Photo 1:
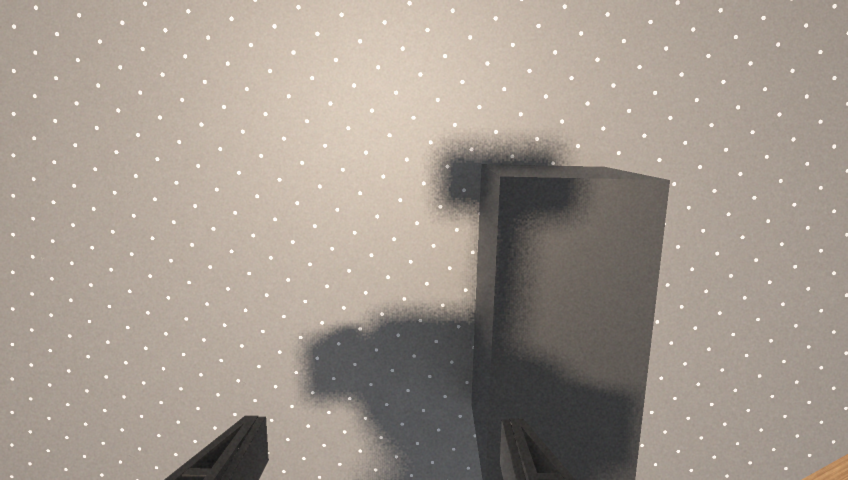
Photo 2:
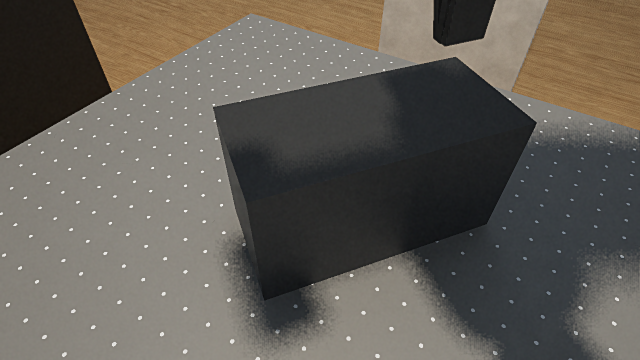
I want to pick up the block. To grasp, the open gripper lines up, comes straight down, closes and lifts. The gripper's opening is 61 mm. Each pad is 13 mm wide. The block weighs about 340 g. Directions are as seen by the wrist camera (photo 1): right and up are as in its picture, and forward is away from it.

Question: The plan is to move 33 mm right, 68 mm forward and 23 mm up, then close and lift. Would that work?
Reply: No.
